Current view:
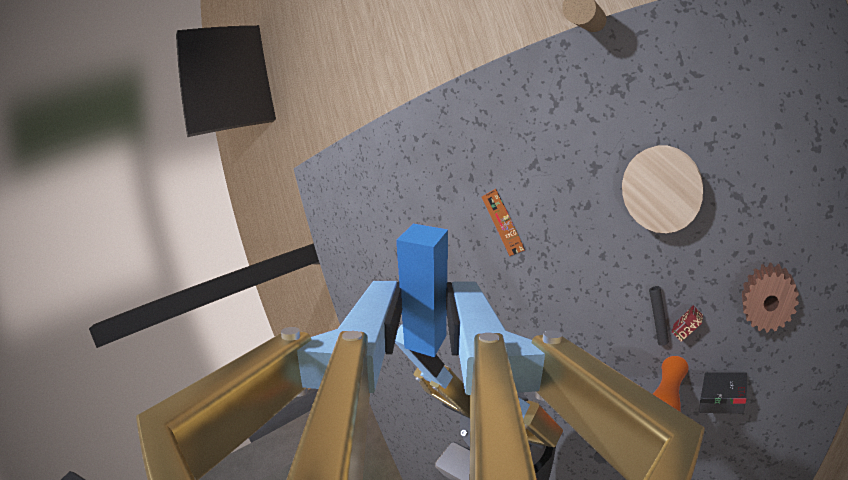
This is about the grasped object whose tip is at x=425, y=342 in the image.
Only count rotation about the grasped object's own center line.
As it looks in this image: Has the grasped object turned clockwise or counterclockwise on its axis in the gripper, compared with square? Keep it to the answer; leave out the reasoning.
Clockwise
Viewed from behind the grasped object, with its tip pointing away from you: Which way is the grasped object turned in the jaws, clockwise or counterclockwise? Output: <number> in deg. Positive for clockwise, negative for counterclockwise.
22.5
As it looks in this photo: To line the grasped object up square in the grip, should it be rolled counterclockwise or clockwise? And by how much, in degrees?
22.5° counterclockwise
